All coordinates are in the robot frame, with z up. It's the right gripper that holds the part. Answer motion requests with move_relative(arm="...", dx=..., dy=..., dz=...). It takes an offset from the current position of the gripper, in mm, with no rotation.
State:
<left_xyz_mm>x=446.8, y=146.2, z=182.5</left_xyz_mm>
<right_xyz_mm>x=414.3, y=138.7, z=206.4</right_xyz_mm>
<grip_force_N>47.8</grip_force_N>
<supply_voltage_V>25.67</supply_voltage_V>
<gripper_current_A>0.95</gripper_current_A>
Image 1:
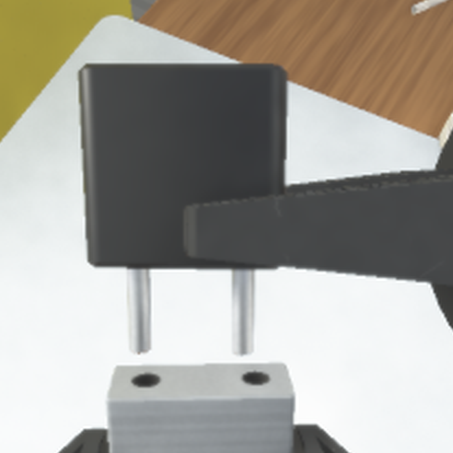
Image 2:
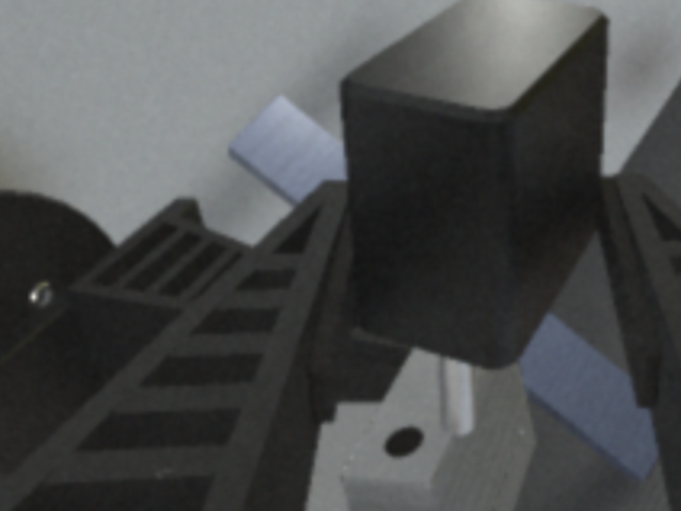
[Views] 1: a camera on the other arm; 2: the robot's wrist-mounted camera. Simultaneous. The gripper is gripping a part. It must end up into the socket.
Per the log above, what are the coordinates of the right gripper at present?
x=414.3, y=138.7, z=206.4
